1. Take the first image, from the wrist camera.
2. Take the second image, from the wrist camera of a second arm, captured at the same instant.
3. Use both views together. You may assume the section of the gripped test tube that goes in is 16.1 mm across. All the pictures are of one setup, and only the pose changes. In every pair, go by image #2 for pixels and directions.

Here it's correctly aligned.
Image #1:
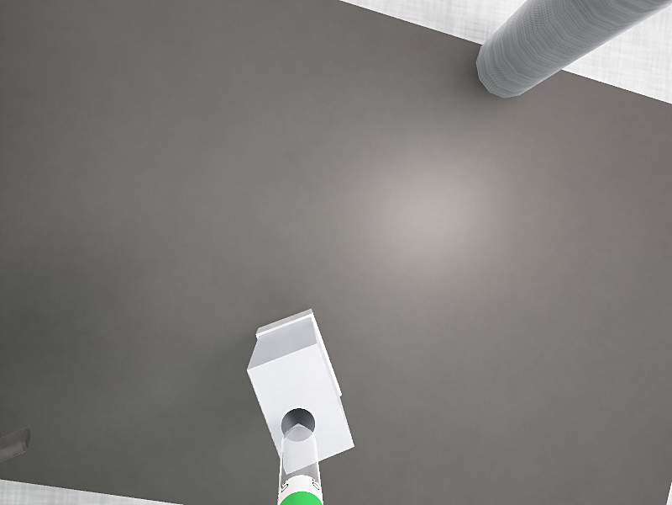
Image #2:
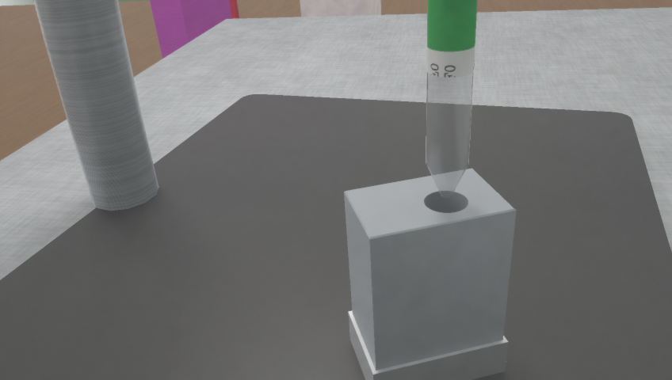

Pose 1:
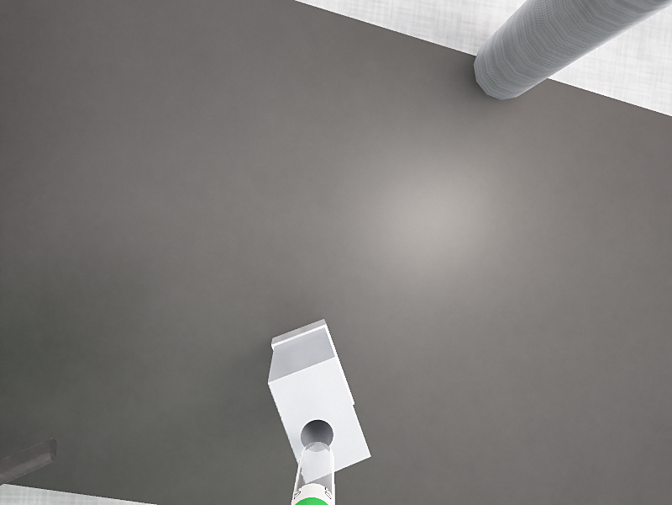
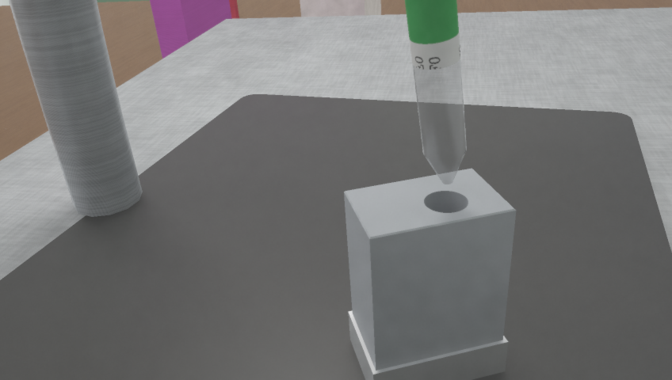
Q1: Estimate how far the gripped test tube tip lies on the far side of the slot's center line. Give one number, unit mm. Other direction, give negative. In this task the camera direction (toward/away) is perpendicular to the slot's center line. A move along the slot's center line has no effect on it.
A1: 0.0
